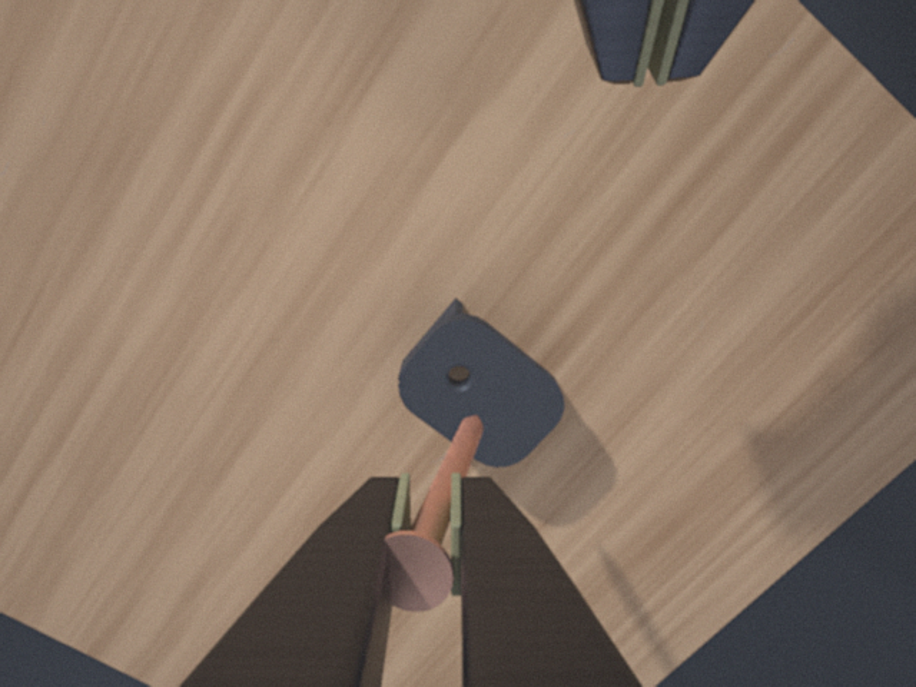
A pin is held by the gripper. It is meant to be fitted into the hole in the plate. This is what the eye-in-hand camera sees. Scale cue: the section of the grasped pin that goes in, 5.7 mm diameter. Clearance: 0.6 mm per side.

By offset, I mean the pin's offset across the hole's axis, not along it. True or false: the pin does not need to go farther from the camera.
True
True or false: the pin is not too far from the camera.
False
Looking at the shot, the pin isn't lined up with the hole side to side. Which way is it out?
Right
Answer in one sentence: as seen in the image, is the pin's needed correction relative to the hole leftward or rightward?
Its needed correction is leftward.
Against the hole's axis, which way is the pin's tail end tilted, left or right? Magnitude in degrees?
left, 9.7°
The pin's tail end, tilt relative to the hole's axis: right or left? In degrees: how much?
left, 9.7°
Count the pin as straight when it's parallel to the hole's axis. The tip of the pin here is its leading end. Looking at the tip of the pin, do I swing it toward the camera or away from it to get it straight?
Toward
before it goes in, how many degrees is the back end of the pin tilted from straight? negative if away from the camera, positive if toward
+7.0°
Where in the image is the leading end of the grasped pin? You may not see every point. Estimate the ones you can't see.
(476,416)
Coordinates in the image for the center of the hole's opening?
(459,378)
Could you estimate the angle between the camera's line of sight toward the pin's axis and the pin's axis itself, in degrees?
21.1°
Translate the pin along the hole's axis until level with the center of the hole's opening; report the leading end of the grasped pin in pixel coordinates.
(474,384)
